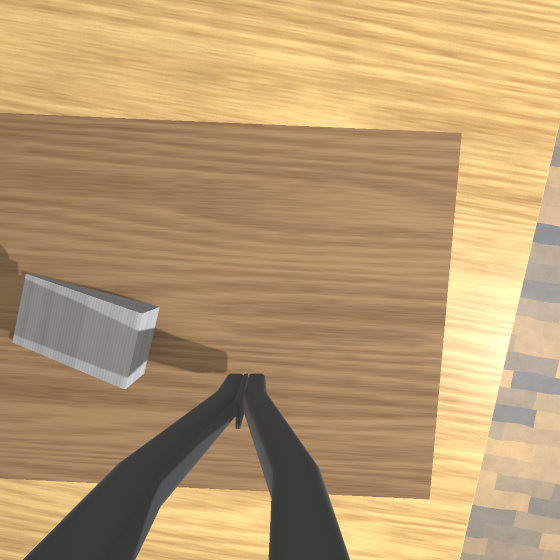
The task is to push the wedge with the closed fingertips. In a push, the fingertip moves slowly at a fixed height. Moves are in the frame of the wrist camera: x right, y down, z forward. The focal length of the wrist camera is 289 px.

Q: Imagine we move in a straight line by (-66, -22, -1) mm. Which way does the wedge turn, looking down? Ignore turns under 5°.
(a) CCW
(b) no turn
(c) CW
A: b
